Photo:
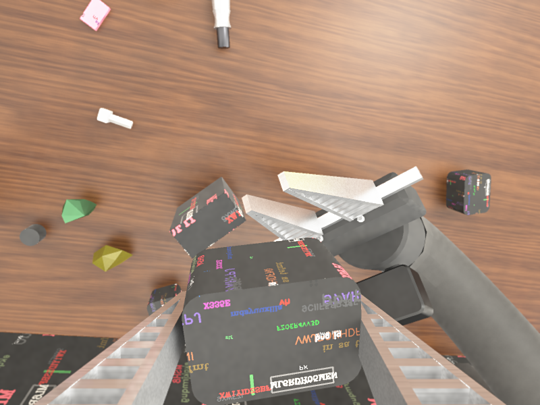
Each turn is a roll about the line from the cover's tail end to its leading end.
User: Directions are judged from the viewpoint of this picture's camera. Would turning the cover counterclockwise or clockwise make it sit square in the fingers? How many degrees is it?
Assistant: 4° clockwise

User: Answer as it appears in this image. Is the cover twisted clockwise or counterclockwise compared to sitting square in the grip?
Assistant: Counterclockwise

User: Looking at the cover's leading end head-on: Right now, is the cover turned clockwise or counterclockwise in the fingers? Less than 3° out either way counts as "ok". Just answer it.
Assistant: Clockwise

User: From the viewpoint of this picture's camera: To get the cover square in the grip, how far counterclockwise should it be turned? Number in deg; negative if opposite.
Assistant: -4
